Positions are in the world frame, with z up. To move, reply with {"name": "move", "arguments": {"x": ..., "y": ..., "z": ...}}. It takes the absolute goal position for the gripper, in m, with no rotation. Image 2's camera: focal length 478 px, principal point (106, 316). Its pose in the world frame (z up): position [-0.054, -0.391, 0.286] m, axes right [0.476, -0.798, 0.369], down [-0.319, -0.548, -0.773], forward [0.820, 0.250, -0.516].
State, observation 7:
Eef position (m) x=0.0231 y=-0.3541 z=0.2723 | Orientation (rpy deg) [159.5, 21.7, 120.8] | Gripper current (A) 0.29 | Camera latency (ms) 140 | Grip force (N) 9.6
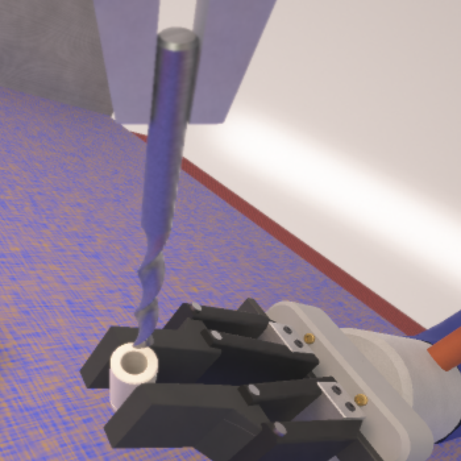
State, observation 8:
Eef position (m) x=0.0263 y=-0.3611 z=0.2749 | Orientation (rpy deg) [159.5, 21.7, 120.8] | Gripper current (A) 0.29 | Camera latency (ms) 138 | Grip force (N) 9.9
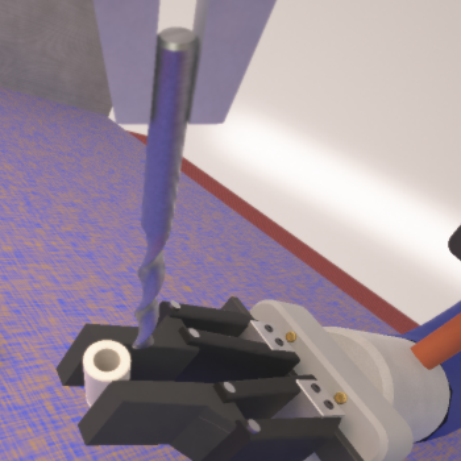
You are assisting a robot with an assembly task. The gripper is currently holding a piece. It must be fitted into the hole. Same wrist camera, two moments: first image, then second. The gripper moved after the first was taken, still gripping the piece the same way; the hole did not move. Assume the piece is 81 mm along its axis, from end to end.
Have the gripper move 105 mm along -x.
{"name": "move", "arguments": {"x": -0.0787, "y": -0.3611, "z": 0.2749}}
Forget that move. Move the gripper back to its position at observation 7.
{"name": "move", "arguments": {"x": 0.0231, "y": -0.3541, "z": 0.2723}}
